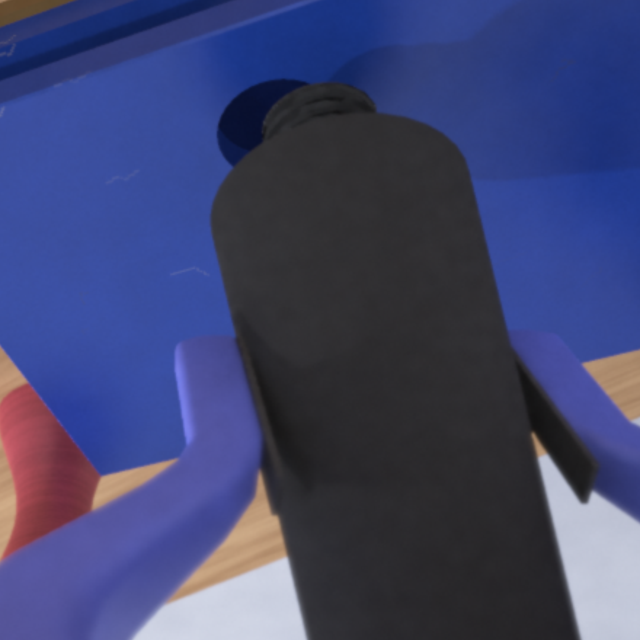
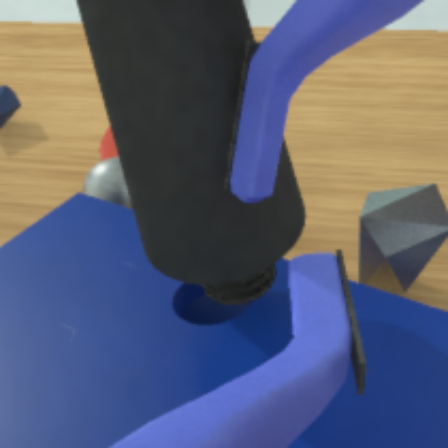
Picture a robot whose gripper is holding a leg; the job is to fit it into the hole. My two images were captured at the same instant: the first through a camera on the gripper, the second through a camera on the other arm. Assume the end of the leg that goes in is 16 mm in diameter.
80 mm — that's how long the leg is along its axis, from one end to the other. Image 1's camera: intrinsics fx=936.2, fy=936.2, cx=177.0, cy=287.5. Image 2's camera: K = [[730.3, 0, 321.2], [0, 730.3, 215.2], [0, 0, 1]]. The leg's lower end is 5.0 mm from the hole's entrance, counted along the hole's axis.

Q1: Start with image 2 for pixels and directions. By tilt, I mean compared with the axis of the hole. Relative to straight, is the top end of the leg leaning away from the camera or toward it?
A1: It leans 5 degrees toward the camera.
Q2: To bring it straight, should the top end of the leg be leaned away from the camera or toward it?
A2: Lean it 5 degrees away from the camera.
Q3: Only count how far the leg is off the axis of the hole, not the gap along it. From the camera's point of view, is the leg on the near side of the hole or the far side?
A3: The near side.
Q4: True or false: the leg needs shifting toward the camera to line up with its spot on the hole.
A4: False
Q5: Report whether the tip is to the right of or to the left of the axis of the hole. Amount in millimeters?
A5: 6.2 mm right
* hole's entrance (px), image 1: [278, 131]
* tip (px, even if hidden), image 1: [318, 124]
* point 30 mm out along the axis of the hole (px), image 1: [305, 282]
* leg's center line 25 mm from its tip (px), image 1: [352, 269]
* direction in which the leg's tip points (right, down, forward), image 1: [-0.07, -0.79, 0.61]
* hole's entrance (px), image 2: [212, 296]
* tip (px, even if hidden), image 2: [240, 279]
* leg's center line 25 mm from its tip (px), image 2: [213, 187]
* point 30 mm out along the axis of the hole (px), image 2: [190, 179]
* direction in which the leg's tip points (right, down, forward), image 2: [0.12, 0.74, 0.66]
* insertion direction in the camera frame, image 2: [0.06, 0.81, 0.58]
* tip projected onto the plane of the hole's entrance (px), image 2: [242, 296]
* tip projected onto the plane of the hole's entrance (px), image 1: [313, 103]
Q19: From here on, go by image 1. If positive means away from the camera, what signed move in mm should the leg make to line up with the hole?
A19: +3.4 mm
